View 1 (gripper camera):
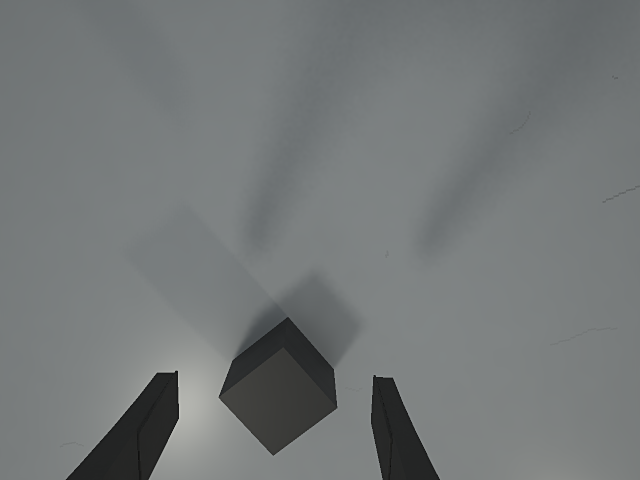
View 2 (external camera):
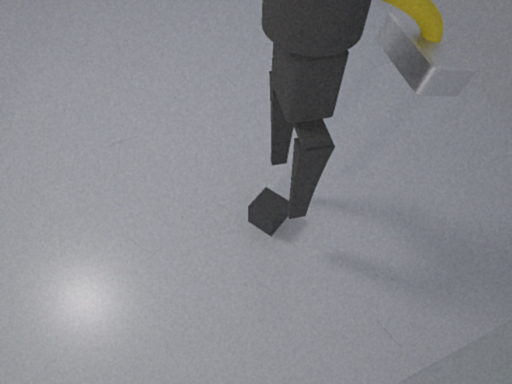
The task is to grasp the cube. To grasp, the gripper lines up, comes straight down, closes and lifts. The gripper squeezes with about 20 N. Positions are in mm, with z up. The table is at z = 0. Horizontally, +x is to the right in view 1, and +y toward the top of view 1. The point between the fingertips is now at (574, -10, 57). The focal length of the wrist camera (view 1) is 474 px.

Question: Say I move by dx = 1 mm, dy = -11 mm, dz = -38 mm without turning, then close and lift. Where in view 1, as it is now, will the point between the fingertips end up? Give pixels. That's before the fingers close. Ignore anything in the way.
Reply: (285, 372)

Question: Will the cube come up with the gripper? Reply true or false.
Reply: true

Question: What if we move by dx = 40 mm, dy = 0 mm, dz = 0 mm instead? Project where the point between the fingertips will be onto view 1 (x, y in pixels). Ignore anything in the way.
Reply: (403, 396)

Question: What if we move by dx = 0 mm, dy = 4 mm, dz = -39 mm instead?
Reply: (283, 337)

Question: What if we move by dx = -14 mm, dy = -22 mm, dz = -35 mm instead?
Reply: (249, 401)
